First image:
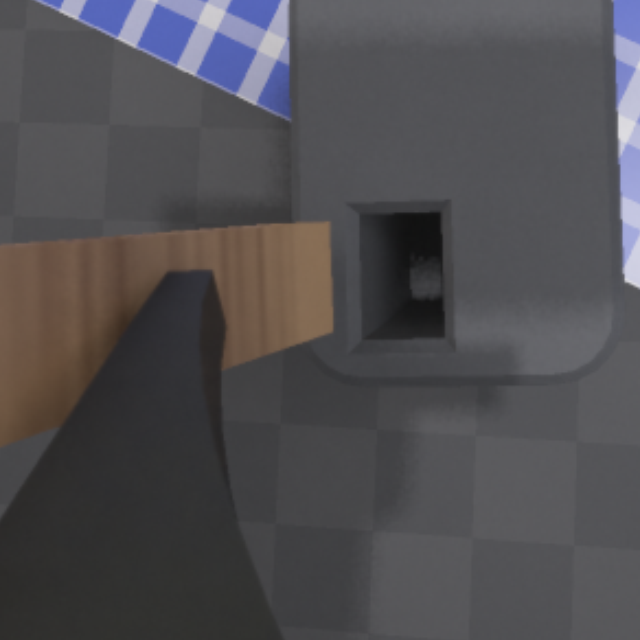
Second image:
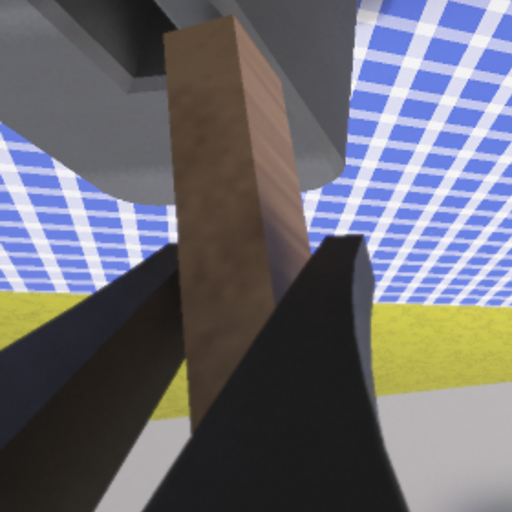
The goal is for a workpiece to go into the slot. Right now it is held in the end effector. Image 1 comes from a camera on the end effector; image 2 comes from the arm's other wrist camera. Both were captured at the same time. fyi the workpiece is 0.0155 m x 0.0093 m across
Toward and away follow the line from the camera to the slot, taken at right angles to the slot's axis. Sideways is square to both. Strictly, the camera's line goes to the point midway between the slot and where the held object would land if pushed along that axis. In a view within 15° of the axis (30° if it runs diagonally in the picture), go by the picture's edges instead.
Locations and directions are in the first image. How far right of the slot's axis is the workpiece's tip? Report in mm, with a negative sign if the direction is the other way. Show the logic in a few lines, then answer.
Leading end at (304, 276), slot at (399, 276)
Gap along the axis ≈ 3.3 mm
Pushed straight in, it lands at (310, 274)
Its miss has a component of 88.7 px left
Scale that way ≈ 6.7 px/mm
Offset = 88.7 / 6.7 = 13.2 mm
Final answer: -13.2

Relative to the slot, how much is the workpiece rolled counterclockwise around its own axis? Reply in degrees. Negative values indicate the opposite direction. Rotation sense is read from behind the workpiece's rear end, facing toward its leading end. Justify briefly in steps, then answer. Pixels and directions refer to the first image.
Across its leading end, its midline runs from (302, 222) to (306, 330)
Matched to the slot, that would run from (302, 222) to (305, 330)
So it's rolled about 1° counterclockwise
Final answer: 1

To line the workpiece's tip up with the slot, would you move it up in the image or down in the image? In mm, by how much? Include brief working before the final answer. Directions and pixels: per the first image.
Leading end at (304, 276), slot at (399, 276)
Gap along the axis ≈ 3.3 mm
Pushed straight in, it lands at (310, 274)
Its miss has a component of 1.7 px up in the image
Scale that way ≈ 6.84 px/mm
Offset = 1.7 / 6.84 = 0.2 mm
Final answer: 0.2 mm down

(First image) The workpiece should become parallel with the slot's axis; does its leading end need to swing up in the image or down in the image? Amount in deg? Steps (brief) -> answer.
Leading end at (304, 276)
30 mm back along its center line: (154, 306)
If it were straight, that would be at (218, 302)
The difference has a component of 5.8 px down in the image
At about 9.46 px/mm, that's 5.8 / 9.46 = 0.6 mm
Its rear end leans asin(0.6 / 30) = 1° that way, so its leading end points up in the image
Final answer: 1° down

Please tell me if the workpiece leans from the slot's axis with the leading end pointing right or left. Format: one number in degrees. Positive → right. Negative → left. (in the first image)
14

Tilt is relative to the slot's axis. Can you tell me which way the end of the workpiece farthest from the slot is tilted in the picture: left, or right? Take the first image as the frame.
Left
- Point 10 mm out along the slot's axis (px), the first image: (386, 283)
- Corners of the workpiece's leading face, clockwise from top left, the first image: (274, 223), (330, 221), (334, 331), (278, 330)
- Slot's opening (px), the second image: (136, 45)
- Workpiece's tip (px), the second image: (226, 57)
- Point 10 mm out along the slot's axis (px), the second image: (120, 101)
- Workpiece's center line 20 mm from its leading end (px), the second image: (240, 168)
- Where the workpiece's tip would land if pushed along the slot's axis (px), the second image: (229, 40)
